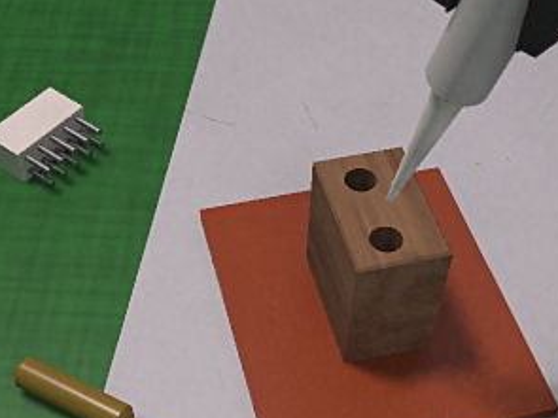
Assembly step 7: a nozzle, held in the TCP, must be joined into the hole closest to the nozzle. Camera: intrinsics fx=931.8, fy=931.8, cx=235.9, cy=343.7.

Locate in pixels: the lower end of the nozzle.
[389, 199]
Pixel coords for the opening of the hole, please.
[386, 239]
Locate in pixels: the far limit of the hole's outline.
[388, 226]
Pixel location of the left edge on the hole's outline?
[368, 236]
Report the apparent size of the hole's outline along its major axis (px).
35 px
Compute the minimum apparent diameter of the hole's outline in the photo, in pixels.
26 px
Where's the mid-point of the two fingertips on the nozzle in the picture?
[497, 20]
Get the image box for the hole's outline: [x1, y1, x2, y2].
[368, 226, 403, 252]
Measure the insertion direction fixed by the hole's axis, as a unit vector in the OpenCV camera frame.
[0.02, 0.57, 0.82]
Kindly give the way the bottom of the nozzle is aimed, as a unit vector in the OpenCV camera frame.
[-0.19, 0.45, 0.87]
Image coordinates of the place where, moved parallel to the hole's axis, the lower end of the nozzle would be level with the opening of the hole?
[381, 247]
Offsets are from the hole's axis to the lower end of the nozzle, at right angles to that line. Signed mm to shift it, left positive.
-1 mm
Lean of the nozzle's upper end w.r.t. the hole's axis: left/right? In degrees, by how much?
Right, 13.2°
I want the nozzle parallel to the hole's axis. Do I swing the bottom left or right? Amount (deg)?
Right, 13.2°
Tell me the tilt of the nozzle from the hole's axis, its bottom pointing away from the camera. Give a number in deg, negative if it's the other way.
+5.2
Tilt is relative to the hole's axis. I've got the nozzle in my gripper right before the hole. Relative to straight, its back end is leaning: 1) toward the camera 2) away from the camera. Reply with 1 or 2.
1
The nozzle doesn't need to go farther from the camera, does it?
Yes, it does.
